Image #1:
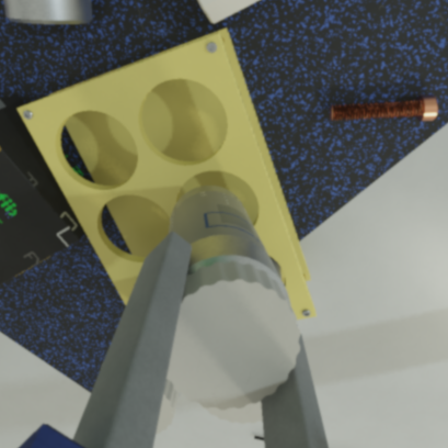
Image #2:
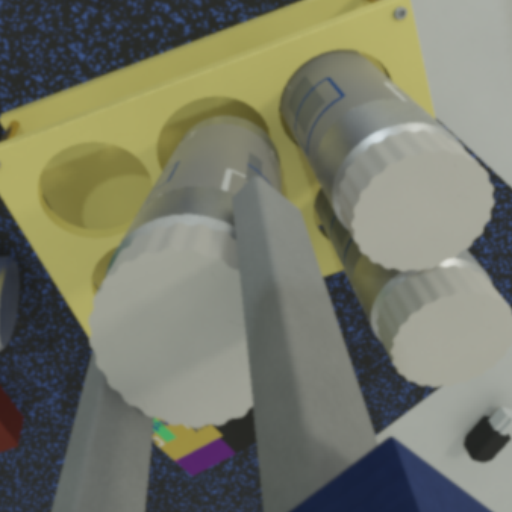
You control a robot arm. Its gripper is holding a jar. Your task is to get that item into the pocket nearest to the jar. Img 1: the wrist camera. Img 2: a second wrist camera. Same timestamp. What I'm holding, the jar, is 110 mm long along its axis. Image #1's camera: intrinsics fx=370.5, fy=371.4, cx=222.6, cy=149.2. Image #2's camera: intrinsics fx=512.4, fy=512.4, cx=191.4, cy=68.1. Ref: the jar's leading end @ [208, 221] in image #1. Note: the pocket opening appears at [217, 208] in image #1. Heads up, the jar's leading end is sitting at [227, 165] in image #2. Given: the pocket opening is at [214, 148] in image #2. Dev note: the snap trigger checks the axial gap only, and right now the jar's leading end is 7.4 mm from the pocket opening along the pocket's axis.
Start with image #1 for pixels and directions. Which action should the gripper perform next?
Tilt the jar's back end 9 degrees to the left and 16 degrees away from the viewer, pivoting on its leading end. Move the jar 3.0 mm to the right and 5.5 mm toward the viewer. Then guide it straight in.
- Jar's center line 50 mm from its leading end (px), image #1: [215, 258]
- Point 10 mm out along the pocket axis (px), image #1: [214, 217]
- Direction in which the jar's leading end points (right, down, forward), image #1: [-0.10, -0.15, 0.98]
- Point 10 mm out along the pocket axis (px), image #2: [217, 161]
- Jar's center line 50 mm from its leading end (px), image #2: [214, 218]
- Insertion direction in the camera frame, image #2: [-0.07, -0.36, 0.93]
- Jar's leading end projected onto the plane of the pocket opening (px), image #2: [225, 156]
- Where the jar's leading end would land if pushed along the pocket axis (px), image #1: [210, 214]
